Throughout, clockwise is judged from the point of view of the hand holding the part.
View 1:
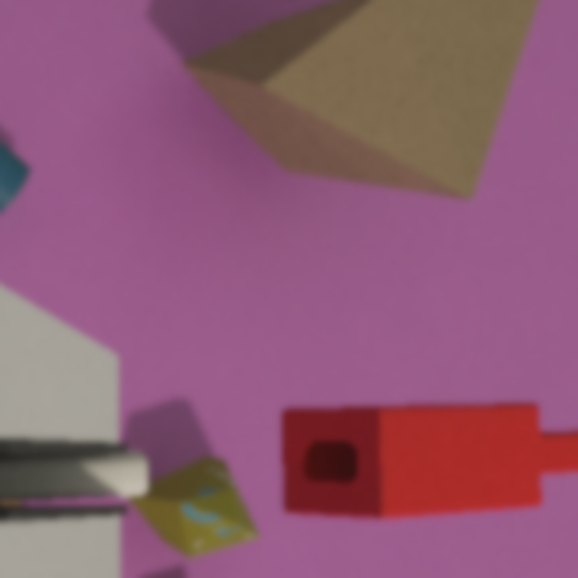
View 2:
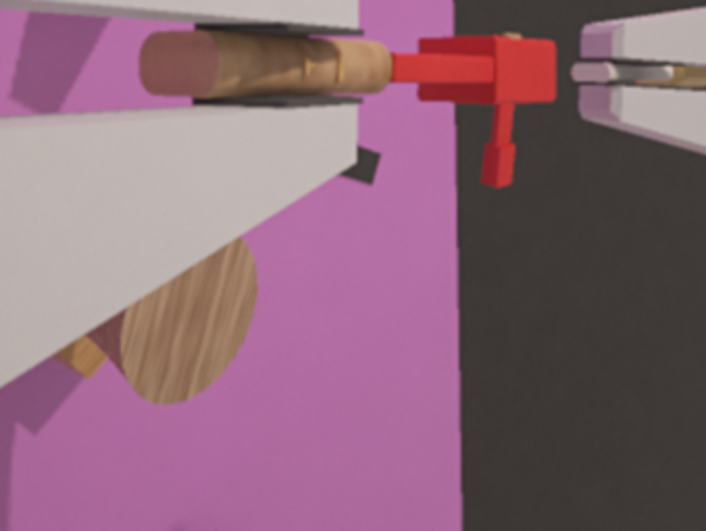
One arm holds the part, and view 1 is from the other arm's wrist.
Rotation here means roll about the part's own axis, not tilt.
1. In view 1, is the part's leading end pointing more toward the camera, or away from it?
Toward
